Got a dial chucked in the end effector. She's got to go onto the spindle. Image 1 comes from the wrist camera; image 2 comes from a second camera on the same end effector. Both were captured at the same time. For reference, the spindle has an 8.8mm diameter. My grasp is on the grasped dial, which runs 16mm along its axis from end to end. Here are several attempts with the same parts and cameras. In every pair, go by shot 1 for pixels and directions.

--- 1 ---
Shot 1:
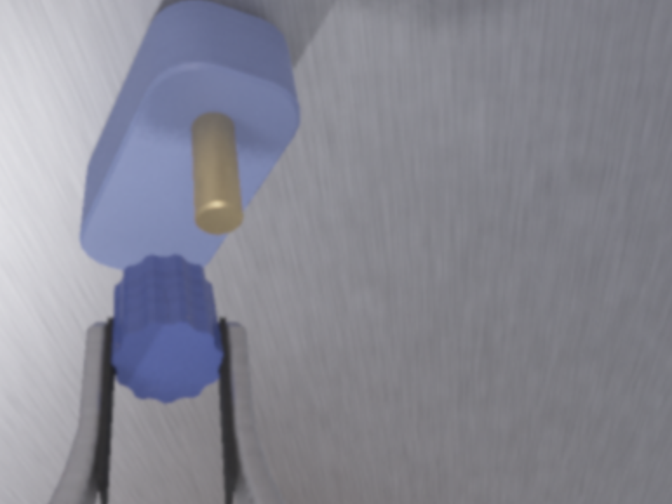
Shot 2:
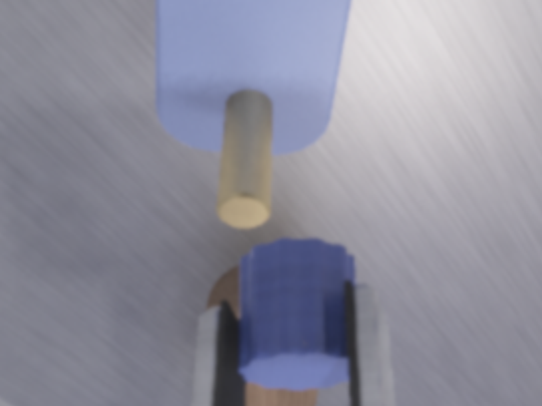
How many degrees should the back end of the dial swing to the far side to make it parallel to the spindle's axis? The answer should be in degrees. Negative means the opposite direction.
13.1
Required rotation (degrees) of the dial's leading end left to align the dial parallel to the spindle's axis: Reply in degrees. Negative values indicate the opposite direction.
-3.1
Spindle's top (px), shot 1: (218, 221)

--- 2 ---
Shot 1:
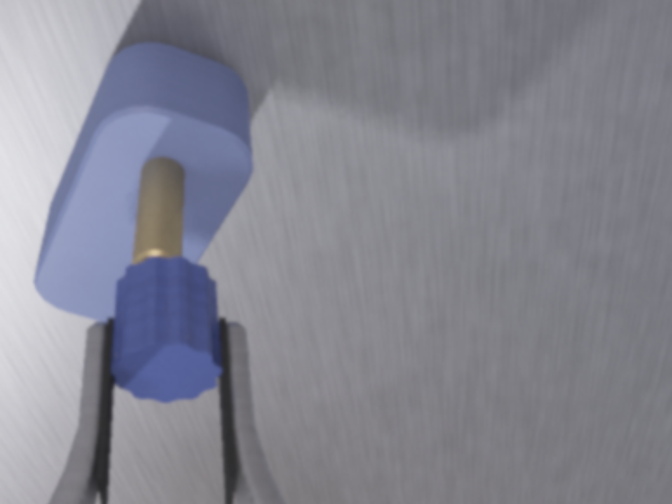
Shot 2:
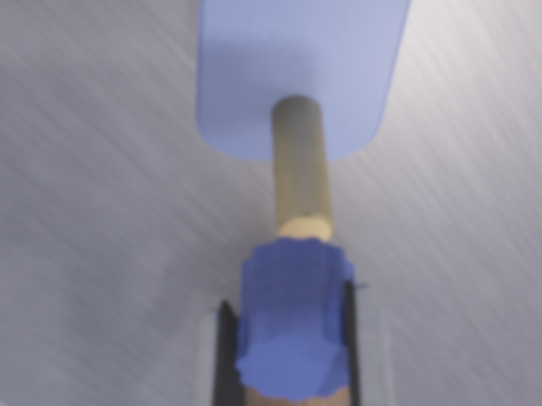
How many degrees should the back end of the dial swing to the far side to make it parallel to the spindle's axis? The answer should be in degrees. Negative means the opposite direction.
-2.6
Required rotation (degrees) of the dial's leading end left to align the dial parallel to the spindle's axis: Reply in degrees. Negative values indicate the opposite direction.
-2.3
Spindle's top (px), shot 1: (156, 270)

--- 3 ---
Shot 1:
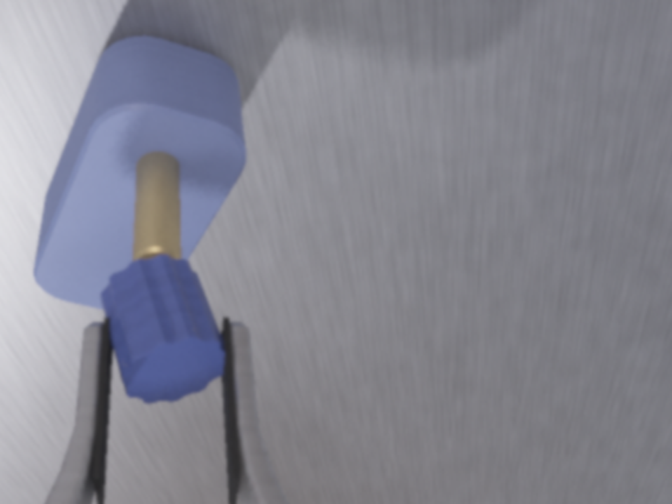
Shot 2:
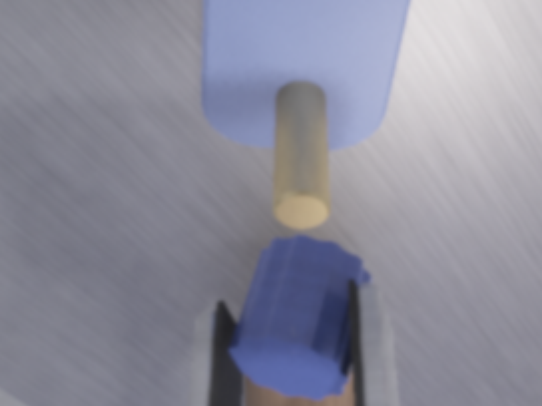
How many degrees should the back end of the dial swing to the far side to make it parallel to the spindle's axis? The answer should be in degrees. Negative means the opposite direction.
1.1
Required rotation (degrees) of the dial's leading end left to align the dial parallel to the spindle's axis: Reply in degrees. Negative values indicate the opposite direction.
-15.3
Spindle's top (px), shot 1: (156, 265)
